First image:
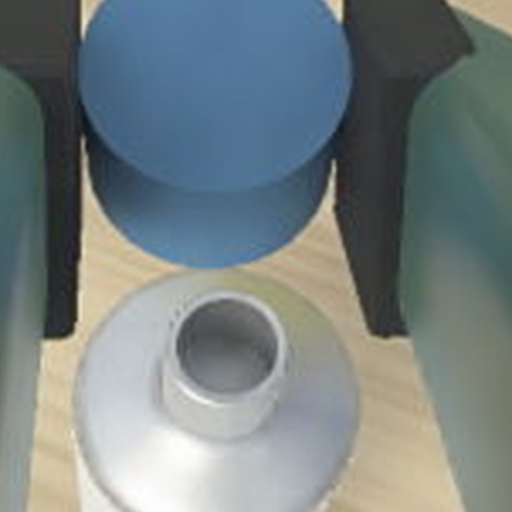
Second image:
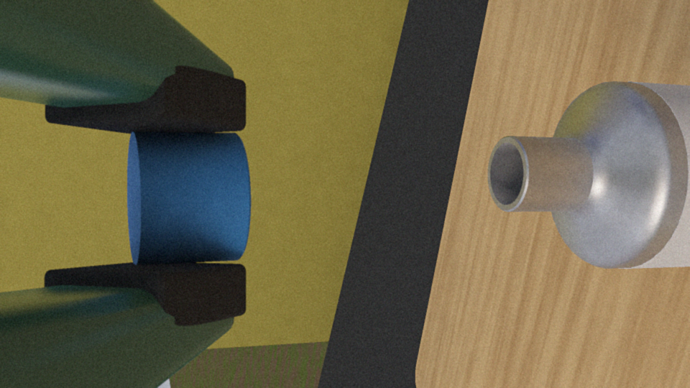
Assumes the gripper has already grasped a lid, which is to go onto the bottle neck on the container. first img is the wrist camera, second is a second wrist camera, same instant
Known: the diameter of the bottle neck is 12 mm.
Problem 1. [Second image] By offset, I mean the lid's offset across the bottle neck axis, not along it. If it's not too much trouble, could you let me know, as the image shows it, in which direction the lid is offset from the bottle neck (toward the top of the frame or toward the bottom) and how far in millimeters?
Toward the bottom of the frame, 3.8 mm
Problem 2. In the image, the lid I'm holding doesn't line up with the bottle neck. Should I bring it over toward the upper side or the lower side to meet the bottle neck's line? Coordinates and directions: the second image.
upper
